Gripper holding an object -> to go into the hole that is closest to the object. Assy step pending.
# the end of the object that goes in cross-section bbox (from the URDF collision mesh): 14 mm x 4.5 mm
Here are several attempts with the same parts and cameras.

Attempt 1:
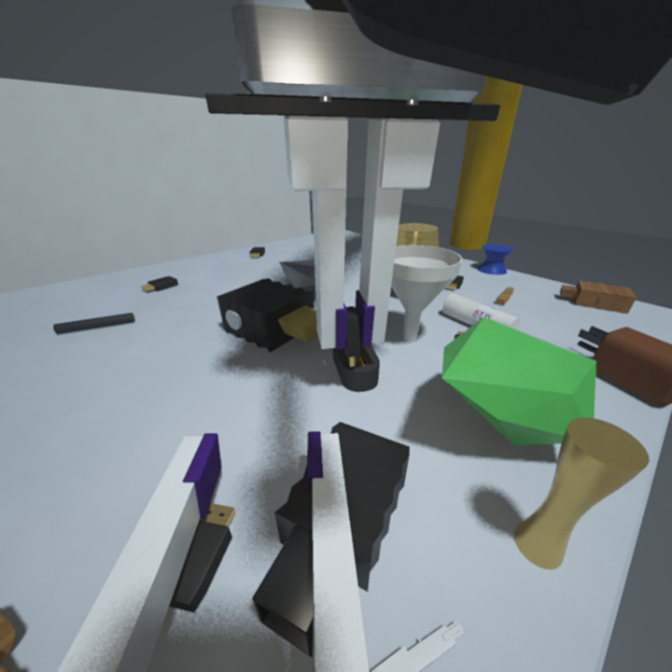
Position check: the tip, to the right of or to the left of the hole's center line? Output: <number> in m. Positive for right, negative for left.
-0.0066
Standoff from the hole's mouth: 0.0042 m

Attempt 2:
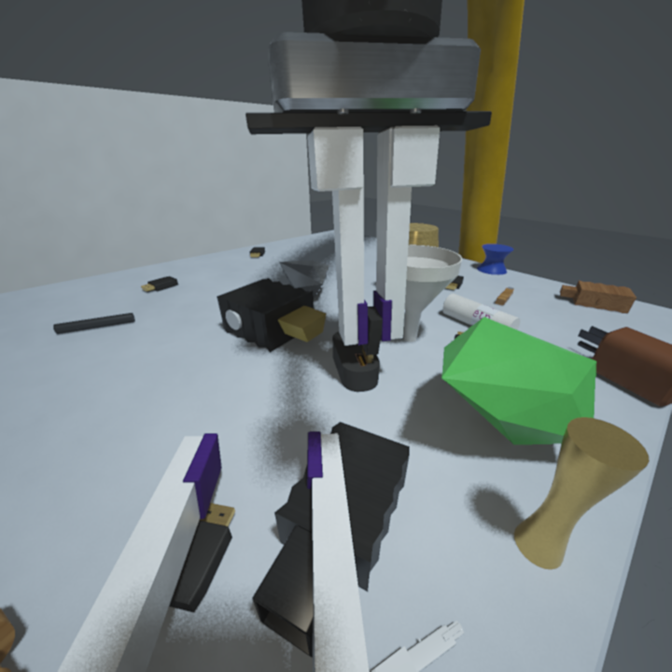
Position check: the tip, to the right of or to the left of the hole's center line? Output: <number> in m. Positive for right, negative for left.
0.0041
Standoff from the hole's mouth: 0.0007 m

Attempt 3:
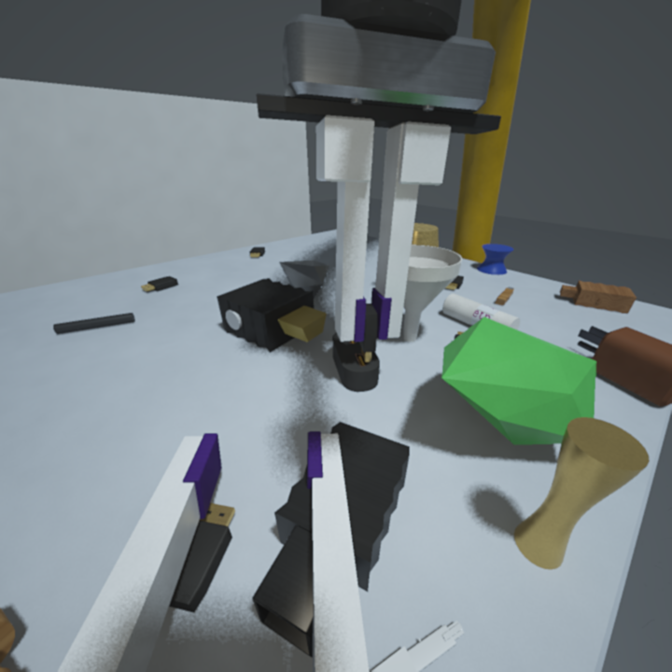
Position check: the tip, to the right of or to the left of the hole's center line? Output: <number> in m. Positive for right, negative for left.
0.0031
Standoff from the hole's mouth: 0.0032 m

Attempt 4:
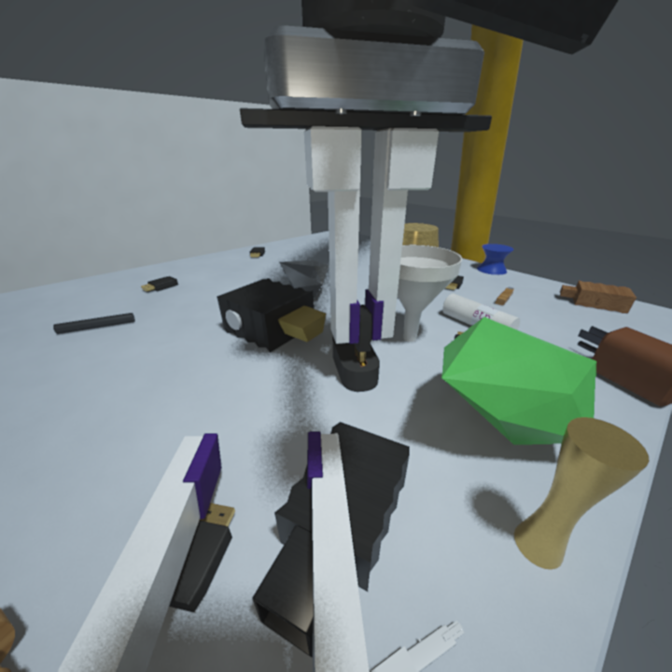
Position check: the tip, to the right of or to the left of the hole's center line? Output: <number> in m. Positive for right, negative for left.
-0.0009
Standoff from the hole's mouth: 0.0006 m

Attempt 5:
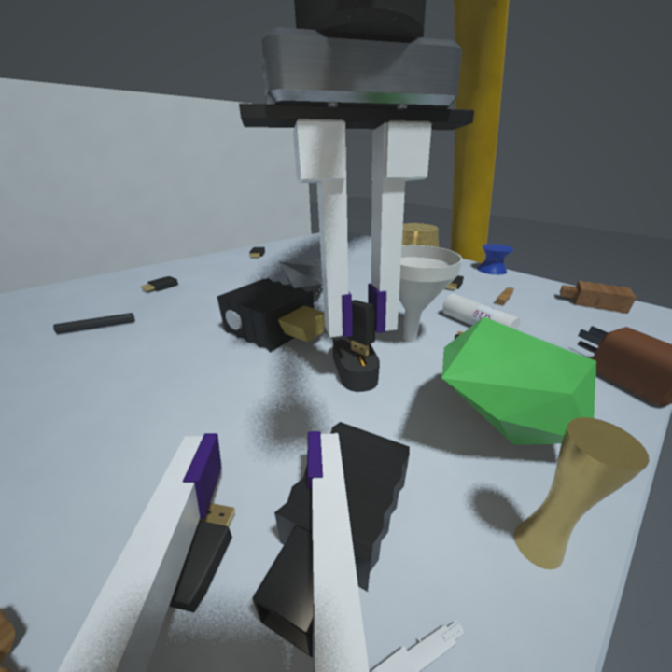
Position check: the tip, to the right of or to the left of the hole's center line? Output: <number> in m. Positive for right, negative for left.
-0.0010
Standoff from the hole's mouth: 0.0037 m

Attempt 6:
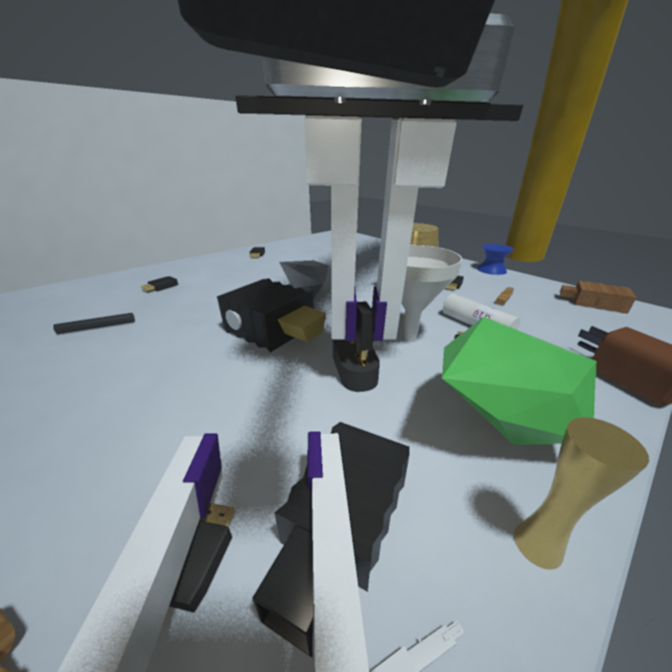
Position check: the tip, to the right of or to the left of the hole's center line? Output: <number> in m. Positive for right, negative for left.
0.0000
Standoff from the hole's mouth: 0.0047 m
